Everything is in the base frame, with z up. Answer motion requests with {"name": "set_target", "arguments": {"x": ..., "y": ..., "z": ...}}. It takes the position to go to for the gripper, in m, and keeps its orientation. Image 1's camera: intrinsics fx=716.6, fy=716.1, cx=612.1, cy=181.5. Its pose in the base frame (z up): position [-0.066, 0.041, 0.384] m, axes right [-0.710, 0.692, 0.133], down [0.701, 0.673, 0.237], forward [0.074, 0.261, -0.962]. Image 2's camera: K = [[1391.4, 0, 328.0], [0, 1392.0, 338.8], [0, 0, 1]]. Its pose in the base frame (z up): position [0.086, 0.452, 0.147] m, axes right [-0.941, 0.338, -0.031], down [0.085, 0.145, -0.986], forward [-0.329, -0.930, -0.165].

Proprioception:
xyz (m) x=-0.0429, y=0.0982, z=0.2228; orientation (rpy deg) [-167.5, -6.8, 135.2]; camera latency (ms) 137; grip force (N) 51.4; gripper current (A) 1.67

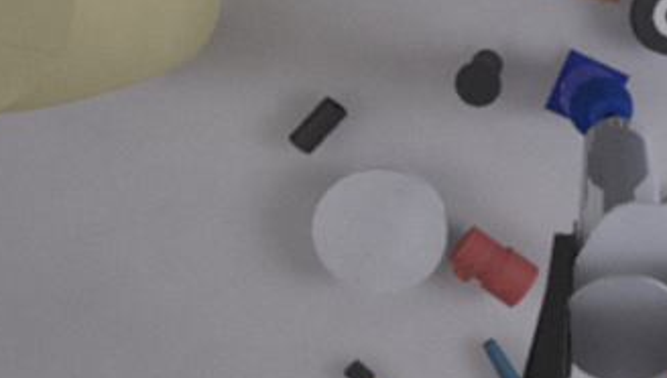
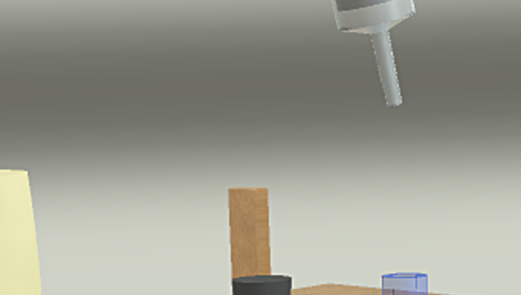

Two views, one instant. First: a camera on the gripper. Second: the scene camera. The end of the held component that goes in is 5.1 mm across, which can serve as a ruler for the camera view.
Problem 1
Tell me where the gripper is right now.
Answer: x=-0.0429, y=0.0982, z=0.2228
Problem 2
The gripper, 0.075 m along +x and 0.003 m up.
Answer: {"name": "set_target", "arguments": {"x": 0.0321, "y": 0.0982, "z": 0.2258}}
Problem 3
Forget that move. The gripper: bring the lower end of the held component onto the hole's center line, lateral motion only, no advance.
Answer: {"name": "set_target", "arguments": {"x": -0.0414, "y": 0.1061, "z": 0.2228}}
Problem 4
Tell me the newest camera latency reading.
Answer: 137 ms
